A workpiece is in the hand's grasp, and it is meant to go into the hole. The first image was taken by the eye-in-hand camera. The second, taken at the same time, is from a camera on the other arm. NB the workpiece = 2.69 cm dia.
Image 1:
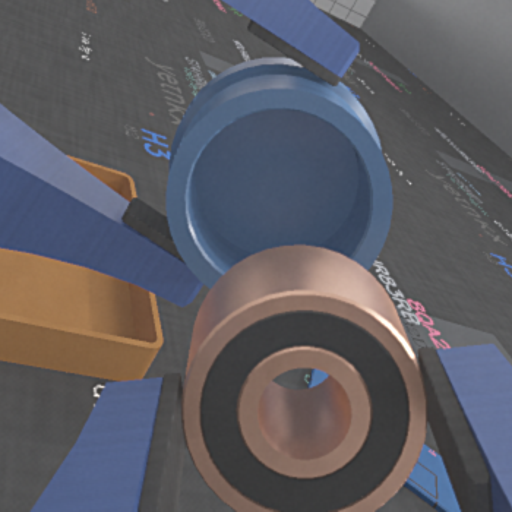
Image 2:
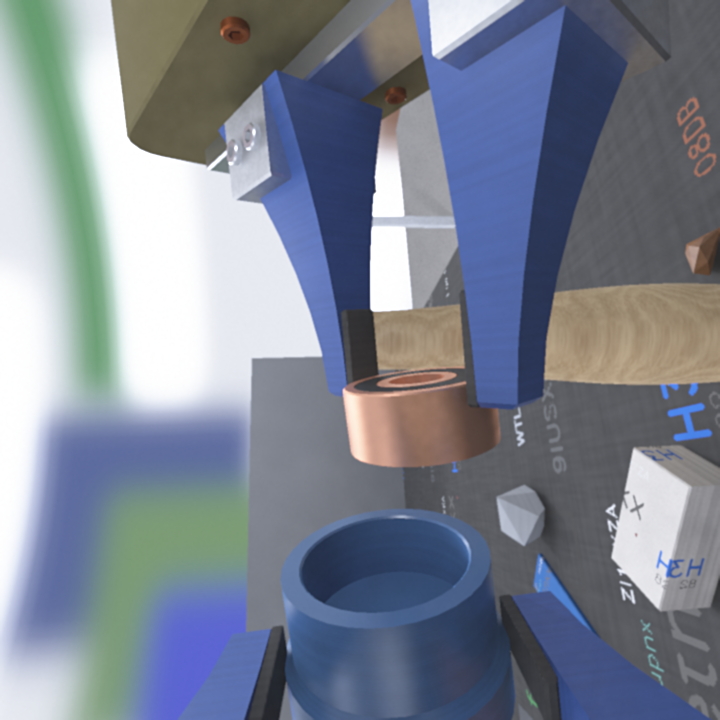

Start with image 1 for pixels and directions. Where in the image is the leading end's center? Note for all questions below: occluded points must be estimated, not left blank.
(297, 350)

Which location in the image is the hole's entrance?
(279, 201)

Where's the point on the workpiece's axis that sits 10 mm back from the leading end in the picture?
(303, 404)

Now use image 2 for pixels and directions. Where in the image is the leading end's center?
(423, 440)

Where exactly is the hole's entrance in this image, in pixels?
(383, 555)

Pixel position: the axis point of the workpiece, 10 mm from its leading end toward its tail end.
(417, 386)

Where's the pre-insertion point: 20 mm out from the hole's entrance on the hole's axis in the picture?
(368, 437)

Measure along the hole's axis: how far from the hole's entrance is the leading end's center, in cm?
1.57 cm

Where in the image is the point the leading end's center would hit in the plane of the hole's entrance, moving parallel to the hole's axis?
(433, 522)

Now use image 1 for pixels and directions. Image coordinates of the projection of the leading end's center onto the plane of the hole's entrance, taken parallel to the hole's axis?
(290, 287)

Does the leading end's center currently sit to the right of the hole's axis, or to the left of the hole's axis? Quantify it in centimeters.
0.04 cm right

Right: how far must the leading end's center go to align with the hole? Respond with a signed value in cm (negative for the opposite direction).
-0.04

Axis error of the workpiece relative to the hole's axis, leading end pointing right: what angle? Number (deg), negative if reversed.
0

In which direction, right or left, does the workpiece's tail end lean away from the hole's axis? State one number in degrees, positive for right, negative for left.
0

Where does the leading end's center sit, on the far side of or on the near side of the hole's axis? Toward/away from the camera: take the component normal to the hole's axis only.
Far side

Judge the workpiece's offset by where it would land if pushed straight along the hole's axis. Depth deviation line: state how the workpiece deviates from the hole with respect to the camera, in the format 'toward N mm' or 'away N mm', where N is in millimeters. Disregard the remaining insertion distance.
away 13.3 mm

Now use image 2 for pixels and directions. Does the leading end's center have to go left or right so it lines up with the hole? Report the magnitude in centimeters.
0.94 cm left

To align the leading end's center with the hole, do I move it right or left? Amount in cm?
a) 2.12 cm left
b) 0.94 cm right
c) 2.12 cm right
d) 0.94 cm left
d

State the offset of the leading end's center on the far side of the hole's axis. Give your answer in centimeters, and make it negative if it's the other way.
0.94

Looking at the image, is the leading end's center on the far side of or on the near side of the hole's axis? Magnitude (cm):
0.94 cm to the far side
